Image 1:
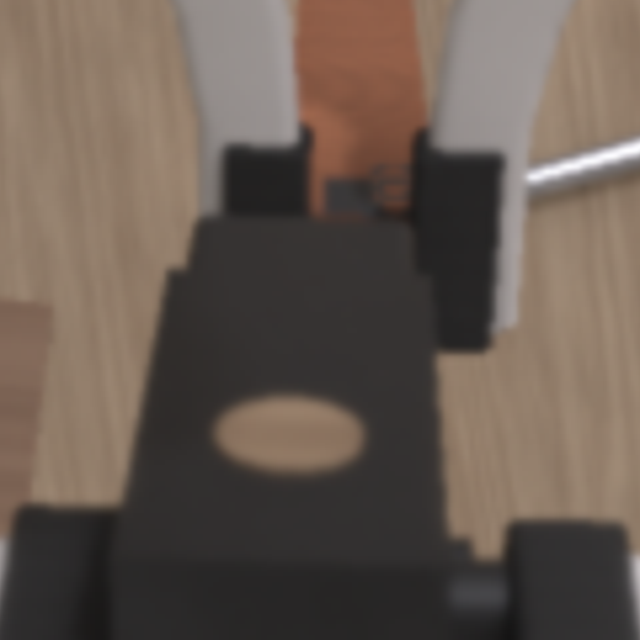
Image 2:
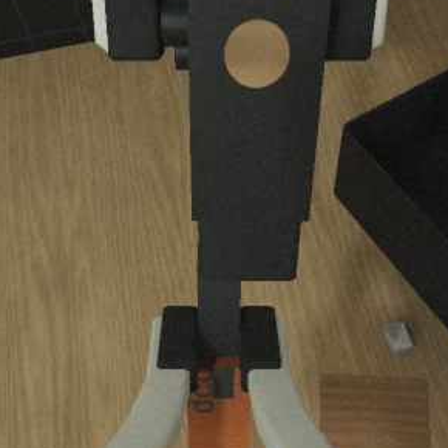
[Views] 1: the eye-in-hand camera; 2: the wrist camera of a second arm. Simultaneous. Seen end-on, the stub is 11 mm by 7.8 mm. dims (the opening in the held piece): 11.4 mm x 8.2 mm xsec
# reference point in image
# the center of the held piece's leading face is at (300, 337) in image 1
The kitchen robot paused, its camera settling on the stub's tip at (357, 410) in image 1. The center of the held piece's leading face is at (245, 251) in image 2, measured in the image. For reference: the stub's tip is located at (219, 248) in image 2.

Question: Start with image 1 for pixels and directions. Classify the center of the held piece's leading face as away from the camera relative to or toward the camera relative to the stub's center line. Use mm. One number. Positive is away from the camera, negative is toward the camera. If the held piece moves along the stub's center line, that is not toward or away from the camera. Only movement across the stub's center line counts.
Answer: -7.6
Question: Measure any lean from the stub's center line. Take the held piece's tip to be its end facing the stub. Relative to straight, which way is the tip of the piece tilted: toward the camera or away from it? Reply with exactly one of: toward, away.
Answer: toward
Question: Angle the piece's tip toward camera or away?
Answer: away
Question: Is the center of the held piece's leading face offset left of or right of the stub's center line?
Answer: left
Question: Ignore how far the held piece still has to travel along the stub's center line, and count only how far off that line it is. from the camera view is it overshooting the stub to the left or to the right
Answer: to the left
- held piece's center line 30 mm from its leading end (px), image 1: (287, 555)
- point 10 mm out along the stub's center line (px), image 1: (358, 469)
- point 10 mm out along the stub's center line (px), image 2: (219, 199)
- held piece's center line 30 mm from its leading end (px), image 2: (252, 65)
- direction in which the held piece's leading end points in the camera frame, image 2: [0.00, 0.82, 0.57]
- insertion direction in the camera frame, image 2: [0.00, 0.80, 0.61]
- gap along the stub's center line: 4.4 mm
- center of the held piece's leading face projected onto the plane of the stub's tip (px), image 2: (244, 273)
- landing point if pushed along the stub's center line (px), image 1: (301, 314)
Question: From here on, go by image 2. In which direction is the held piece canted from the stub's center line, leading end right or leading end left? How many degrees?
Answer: 0°
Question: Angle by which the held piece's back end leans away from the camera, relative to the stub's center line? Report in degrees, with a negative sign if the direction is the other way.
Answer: 3
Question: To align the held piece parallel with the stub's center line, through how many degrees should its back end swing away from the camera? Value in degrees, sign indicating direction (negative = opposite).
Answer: -3
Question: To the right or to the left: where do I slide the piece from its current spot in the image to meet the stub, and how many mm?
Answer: To the left, 4.6 mm
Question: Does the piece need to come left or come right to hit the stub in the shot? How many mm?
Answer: Left, 4.6 mm
